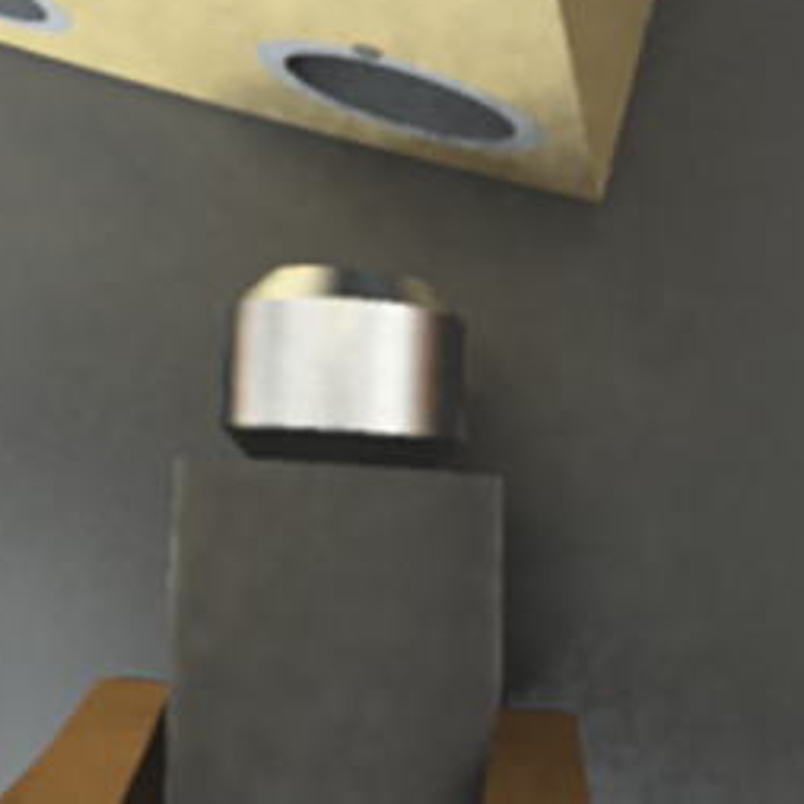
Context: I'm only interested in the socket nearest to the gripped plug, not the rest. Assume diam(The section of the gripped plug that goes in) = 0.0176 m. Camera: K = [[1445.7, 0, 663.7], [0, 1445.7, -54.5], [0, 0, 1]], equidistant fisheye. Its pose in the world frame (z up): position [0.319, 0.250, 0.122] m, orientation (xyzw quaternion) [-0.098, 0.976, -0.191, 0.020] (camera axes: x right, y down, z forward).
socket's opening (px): [399, 98]
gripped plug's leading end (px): [347, 283]
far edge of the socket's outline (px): [392, 122]
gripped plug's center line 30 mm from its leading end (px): [333, 689]
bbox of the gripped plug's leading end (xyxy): [266, 267, 430, 296]
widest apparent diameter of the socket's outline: 244 px
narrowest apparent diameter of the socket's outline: 54 px
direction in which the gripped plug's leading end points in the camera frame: [0.00, -0.92, 0.39]
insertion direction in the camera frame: [0.23, -0.90, 0.37]
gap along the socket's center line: 13.7 mm
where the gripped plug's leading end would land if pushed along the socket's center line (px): [399, 110]
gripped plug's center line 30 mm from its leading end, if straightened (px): [241, 668]
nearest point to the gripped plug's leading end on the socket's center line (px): [345, 277]
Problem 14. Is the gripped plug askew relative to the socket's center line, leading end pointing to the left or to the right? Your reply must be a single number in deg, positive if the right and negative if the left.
-13
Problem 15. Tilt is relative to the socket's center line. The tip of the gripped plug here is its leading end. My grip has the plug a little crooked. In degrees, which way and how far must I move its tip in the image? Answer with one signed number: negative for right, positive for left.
-13°
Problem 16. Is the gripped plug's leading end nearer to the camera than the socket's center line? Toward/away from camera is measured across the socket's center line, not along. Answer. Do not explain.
no
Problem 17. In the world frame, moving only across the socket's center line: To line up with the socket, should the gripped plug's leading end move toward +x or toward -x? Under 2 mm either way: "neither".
neither
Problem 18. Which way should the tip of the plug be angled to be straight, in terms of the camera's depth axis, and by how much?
Toward the camera, 5°
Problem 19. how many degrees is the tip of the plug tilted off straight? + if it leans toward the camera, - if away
-5°
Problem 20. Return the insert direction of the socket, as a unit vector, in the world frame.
[-0.04, -1.00, 0.00]
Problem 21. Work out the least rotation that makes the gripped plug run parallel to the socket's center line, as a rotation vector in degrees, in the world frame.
[-1, 0, -14]
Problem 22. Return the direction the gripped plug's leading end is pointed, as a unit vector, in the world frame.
[0.20, -0.98, -0.02]
